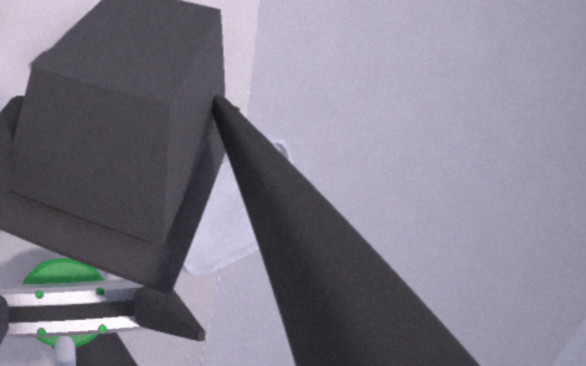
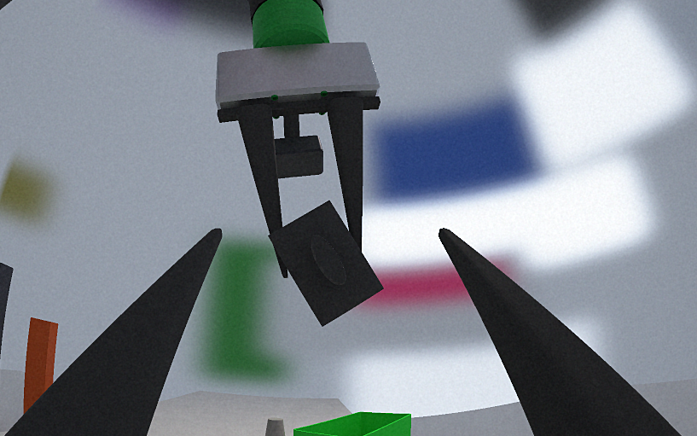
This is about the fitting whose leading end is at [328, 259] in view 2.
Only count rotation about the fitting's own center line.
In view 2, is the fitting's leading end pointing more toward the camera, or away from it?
Toward
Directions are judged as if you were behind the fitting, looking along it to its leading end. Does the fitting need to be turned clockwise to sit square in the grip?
No
